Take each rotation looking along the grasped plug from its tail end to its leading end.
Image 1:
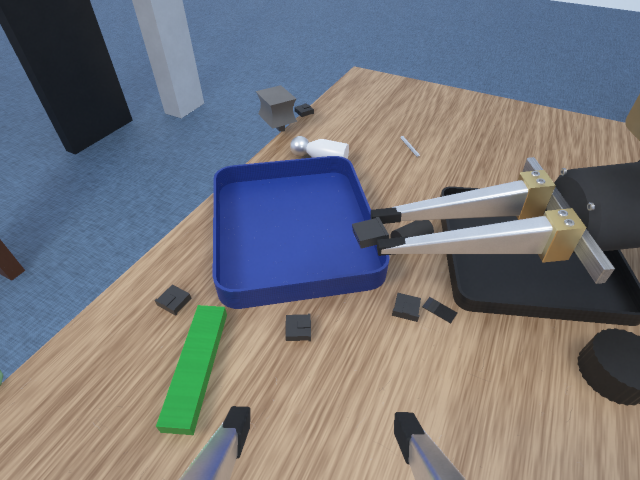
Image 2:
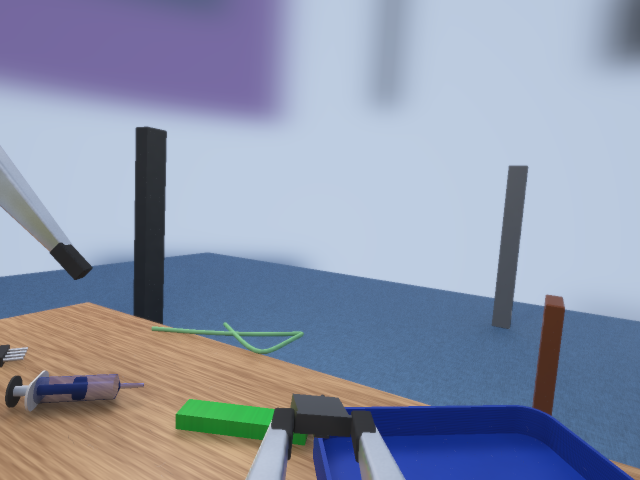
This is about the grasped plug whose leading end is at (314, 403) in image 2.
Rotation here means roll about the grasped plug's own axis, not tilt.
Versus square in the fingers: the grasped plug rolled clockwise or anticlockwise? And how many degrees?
6.8° clockwise
